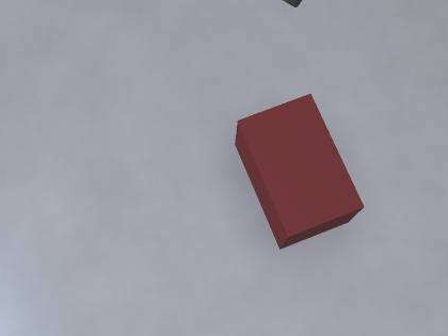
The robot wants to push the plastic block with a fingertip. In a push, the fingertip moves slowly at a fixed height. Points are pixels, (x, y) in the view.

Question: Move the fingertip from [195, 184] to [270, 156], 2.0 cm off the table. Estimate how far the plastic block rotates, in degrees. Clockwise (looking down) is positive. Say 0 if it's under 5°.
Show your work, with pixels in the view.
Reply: In the view, it goes mostly right.
The center of mass is at [294, 173].
The push's line passes above the center of mass.
Pushing right, above the center of mass, turns it clockwise.
Answer: 20
